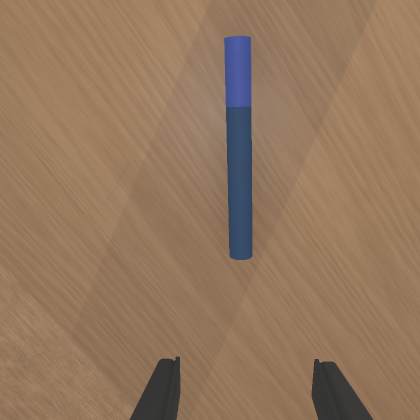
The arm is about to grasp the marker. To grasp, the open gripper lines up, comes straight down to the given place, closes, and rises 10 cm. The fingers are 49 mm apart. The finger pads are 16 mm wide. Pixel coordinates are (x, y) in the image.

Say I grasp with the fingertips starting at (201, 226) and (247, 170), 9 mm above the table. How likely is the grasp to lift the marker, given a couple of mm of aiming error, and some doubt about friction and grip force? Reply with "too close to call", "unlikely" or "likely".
unlikely
